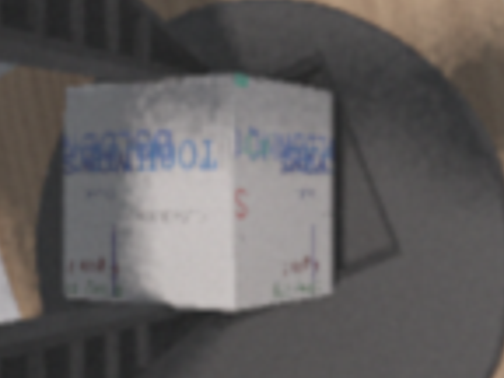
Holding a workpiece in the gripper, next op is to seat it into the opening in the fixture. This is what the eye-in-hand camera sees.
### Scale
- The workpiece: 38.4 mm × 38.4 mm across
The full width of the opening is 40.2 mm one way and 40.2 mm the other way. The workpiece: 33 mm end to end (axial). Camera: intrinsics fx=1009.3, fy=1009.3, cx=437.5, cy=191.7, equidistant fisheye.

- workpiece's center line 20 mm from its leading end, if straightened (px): (201, 192)
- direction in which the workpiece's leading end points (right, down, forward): [0.39, 0.00, 0.92]
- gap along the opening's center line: 0.48 cm
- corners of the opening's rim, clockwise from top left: (156, 143), (316, 62), (390, 248), (221, 319)

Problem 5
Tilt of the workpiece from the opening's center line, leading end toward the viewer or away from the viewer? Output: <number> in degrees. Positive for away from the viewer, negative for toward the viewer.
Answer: -8.4

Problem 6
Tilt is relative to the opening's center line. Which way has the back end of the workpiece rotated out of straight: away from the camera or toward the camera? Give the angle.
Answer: Away from the camera, 8.4°

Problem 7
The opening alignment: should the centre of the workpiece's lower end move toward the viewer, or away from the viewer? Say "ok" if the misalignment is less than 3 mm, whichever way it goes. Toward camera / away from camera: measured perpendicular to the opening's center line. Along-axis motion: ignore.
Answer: ok

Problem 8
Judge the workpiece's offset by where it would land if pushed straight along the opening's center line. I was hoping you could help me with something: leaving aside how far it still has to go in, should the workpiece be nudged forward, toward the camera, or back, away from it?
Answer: forward
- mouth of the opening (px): (267, 193)
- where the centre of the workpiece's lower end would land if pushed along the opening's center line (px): (258, 192)
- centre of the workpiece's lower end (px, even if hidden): (248, 192)
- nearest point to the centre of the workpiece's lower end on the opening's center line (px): (257, 193)
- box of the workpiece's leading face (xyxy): [175, 95, 329, 289]

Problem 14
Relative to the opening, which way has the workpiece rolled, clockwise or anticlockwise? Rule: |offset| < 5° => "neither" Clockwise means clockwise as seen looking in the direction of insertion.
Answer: clockwise
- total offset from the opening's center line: 0.20 cm
